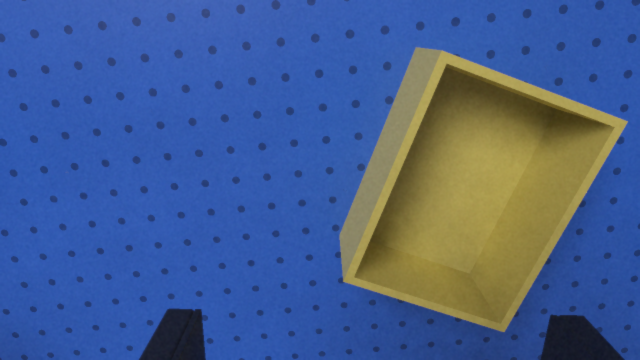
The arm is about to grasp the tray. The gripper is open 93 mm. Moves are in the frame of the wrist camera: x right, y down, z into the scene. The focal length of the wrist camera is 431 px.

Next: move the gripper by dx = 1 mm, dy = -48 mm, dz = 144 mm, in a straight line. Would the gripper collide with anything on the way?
Yes.
